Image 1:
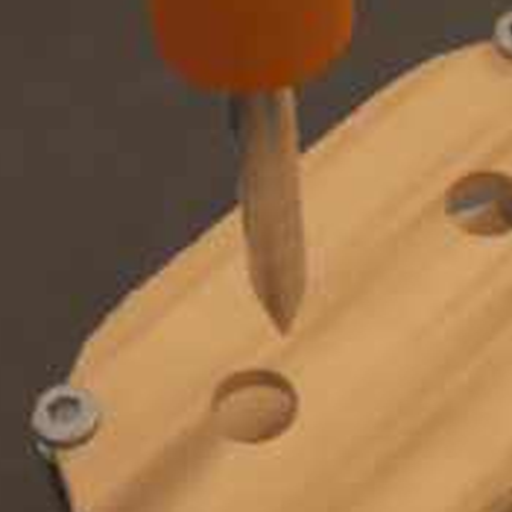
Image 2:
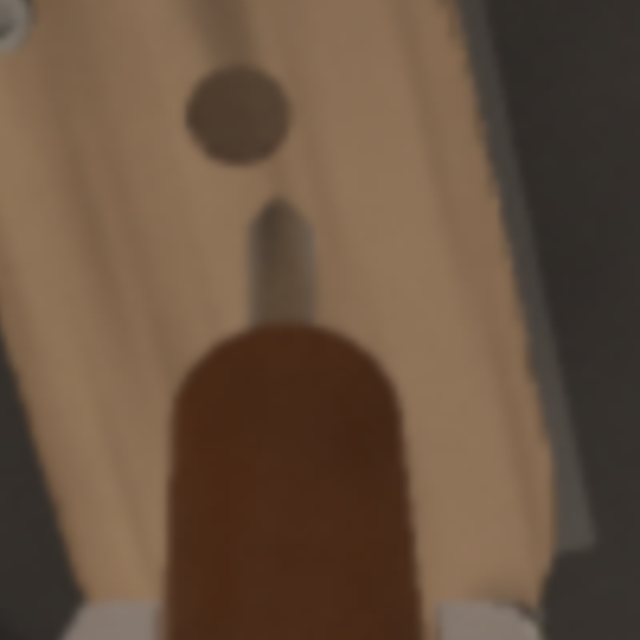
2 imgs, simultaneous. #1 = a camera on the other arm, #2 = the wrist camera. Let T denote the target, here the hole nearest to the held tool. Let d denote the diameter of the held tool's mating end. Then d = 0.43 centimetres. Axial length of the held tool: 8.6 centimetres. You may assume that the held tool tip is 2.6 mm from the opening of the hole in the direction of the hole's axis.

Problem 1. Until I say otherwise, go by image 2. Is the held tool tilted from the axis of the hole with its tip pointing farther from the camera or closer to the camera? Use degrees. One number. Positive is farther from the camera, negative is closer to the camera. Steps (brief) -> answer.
Tip at (278, 198)
50 mm back along its center line: (291, 586)
If it were straight, that would be at (291, 563)
The difference has a component of 23.0 px farther from the camera
At about 17.82 px/mm, that's 23.0 / 17.82 = 1.3 mm
Its tail end leans asin(1.3 / 50) = 1° that way, so its tip points closer to the camera
Final answer: -1
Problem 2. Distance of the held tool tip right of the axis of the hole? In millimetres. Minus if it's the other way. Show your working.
Tip at (278, 198), hole at (238, 116)
Gap along the axis ≈ 2.6 mm
Pushed straight in, it lands at (277, 183)
Its miss has a component of 37.9 px right
Scale that way ≈ 15.71 px/mm
Offset = 37.9 / 15.71 = 2.4 mm
Final answer: 2.4
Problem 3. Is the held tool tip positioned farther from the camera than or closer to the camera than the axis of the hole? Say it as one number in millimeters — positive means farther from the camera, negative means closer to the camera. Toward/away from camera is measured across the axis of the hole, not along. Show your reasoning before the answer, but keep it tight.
Image 2: tip at (278, 198), hole at (238, 116)
Image 1: tip at (284, 333), hole at (253, 405)
Let g be the gap along the axis, d the offset away from image 2's camera, and s the offset to the right in image 2
s ≈ 2.4 mm
In image 2 it looks 5.1 mm out along the axis: 0.33 g + 0.94 d - 0.02 s = 5.1
In image 1 it looks 4.8 mm out along the axis: 0.58 g + 0.34 d + 0.75 s = 4.8
Solving: g = 2.5 mm, d = 4.6 mm
Final answer: 4.6
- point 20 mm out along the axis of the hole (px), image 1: (225, 234)
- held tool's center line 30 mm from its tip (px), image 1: (255, 48)
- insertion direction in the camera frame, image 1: [0.09, 0.63, 0.77]
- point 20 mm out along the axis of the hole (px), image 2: (239, 233)
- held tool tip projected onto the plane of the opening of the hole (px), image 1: (287, 354)
